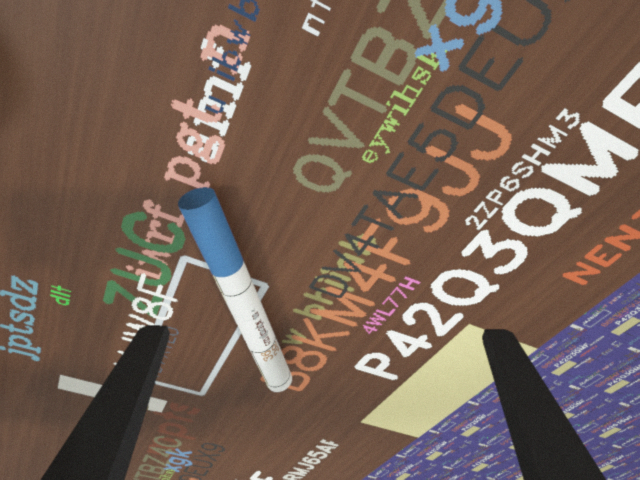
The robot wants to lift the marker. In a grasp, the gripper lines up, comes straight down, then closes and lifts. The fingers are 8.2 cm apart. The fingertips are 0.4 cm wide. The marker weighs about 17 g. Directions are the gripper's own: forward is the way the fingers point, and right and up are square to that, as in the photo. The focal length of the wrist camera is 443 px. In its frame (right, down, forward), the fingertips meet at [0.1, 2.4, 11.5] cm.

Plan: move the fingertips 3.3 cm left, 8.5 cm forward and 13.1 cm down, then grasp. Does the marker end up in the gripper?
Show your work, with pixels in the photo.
Open fingertips: [201, 354] and [338, 355]
Their height above the table: 0.4 cm
Way in: clear.
The fingers overlap it by 1.2 cm from their tips.
Width at the pads: 1.6 cm
Once gripped, the pads press on it about 10° from head-on.
Weight: about 17 g
Center of mass: [245, 306], 4.9 cm horizontally from the middle of where it's gripped
The pads can hold that.
Answer: Yes
